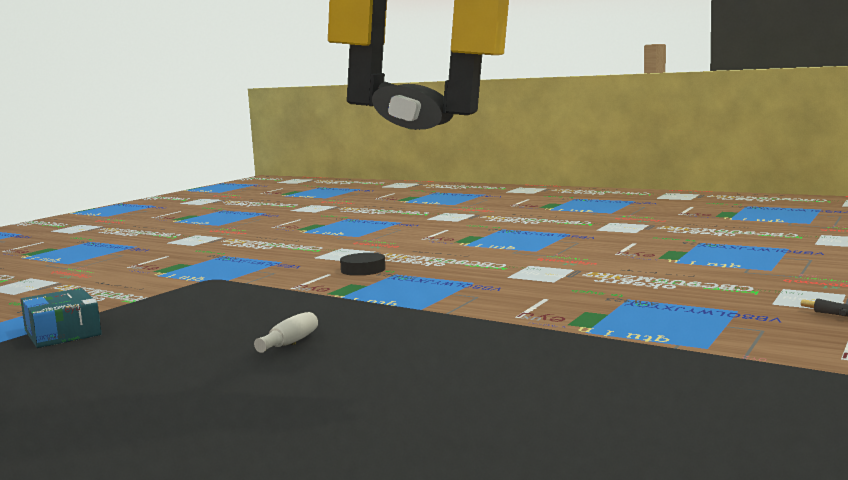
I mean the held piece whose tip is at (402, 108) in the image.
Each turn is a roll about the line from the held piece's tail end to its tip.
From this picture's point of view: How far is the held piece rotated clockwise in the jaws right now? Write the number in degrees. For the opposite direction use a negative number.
+12

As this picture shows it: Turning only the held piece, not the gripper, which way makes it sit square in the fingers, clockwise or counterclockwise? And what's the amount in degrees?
12° counterclockwise

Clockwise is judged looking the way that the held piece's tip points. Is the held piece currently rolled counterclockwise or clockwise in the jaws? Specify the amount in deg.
12° counterclockwise
